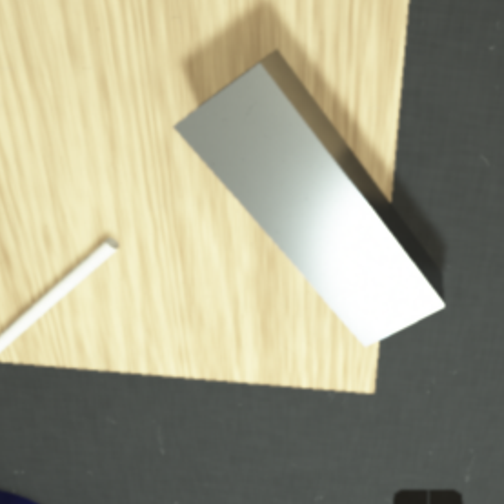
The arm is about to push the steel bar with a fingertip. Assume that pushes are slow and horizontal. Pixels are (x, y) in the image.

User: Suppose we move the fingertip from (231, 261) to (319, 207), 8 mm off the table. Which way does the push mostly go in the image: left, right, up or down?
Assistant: right

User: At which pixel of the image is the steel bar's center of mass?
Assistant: (324, 209)

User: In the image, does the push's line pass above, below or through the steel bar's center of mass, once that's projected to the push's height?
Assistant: Through it

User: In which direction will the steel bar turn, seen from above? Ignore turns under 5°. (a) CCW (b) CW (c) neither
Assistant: c
